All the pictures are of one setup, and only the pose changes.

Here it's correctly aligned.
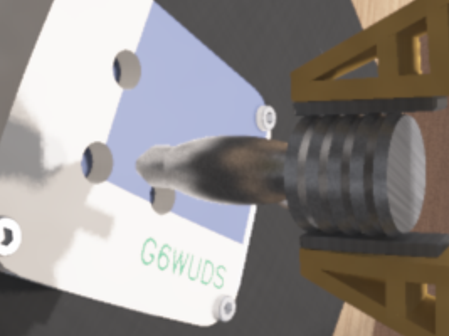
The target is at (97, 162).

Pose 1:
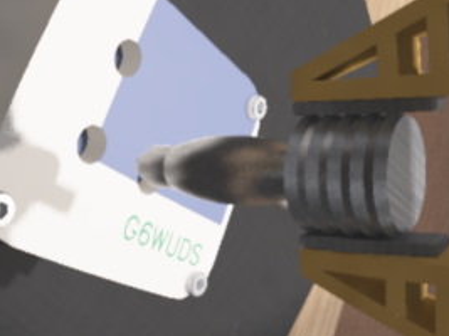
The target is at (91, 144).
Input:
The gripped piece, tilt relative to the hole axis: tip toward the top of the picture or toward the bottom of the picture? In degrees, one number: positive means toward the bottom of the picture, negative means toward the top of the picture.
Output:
+8
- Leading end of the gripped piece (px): (141, 165)
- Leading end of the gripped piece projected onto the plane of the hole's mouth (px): (74, 148)
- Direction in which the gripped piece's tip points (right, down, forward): [-0.87, 0.06, 0.50]

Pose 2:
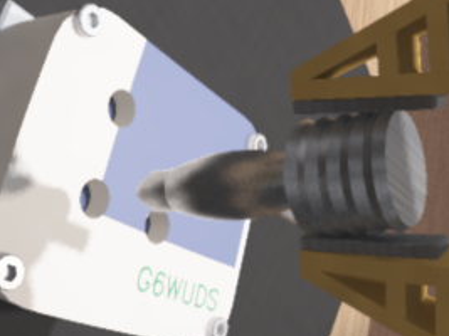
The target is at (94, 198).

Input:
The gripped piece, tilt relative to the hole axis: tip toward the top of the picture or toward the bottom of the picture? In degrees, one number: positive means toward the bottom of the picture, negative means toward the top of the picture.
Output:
+7
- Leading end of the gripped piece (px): (142, 192)
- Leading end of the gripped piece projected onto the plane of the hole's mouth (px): (80, 186)
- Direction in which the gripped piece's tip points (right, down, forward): [-0.86, 0.17, 0.48]

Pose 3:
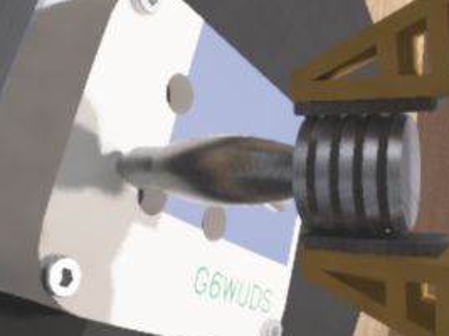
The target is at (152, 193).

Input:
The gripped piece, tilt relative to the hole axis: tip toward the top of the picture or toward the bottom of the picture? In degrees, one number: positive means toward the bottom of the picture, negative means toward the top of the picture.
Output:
+1
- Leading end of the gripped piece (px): (121, 166)
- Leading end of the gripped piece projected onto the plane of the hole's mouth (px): (119, 166)
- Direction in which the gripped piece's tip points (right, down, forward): [-0.93, 0.05, 0.36]

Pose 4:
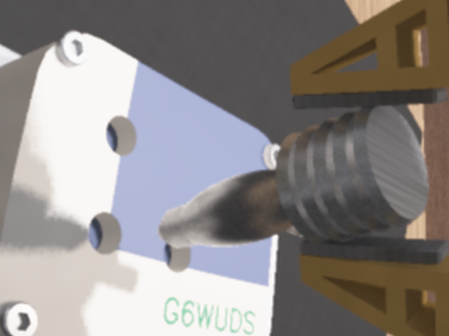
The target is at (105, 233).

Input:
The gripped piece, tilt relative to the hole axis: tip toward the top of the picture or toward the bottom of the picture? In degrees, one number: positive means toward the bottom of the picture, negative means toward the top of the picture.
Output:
+9
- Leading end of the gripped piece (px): (164, 232)
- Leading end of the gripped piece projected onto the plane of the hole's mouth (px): (121, 233)
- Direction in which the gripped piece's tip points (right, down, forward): [-0.77, 0.35, 0.54]

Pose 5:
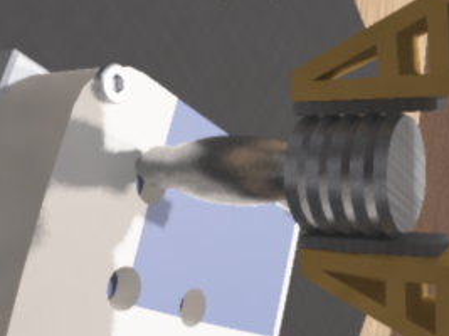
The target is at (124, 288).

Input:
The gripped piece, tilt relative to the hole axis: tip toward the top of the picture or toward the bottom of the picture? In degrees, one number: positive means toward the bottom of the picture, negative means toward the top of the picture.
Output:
0
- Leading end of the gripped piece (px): (141, 165)
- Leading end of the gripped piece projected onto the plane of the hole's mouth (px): (141, 165)
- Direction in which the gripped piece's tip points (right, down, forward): [-0.87, 0.06, 0.50]
